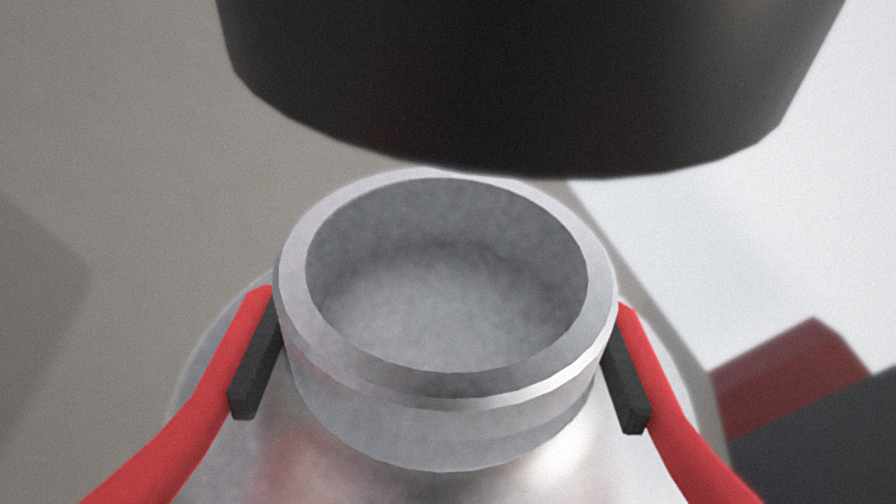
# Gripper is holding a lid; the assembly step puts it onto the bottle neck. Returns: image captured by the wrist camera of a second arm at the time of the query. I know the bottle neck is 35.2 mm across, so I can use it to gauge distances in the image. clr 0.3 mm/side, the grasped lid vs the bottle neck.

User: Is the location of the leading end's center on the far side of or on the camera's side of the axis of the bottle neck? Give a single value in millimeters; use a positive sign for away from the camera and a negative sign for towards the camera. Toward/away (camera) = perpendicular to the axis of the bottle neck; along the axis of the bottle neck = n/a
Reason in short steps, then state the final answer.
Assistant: Leading end at [504, 37], bottle neck at [448, 255]
Gap along the axis ≈ 21.8 mm
Pushed straight on, it lands at [477, 247]
Its miss has a component of 11.1 px away from the camera
Scale that way ≈ 6.34 px/mm
Offset = 11.1 / 6.34 = 1.8 mm
Answer: 1.8
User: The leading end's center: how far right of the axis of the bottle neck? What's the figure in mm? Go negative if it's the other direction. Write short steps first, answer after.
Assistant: Leading end at [504, 37], bottle neck at [448, 255]
Gap along the axis ≈ 21.8 mm
Pushed straight on, it lands at [477, 247]
Its miss has a component of 28.4 px right
Scale that way ≈ 9.55 px/mm
Offset = 28.4 / 9.55 = 3.0 mm
Answer: 3.0
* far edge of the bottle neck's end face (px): [459, 167]
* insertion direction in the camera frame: [-0.06, 0.74, 0.67]
